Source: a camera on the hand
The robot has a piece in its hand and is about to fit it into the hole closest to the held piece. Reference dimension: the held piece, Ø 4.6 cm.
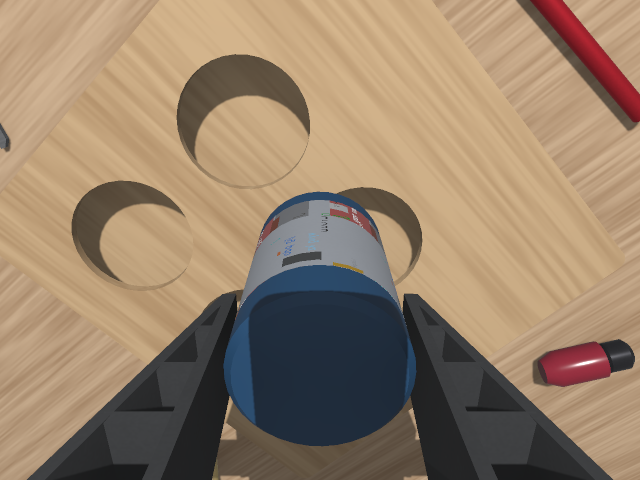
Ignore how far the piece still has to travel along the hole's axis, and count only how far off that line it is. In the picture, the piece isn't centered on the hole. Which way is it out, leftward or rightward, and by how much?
Leftward, 16.5 mm

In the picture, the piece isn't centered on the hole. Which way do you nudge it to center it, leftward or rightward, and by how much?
Rightward, 16.5 mm

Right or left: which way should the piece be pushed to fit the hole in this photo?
It should be pushed to the right.

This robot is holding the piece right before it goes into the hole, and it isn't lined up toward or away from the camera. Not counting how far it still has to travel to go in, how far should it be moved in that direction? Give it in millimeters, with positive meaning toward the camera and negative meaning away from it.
-4.6 mm

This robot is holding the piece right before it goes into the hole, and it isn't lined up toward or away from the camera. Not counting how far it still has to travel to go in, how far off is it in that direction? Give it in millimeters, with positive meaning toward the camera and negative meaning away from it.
+4.6 mm
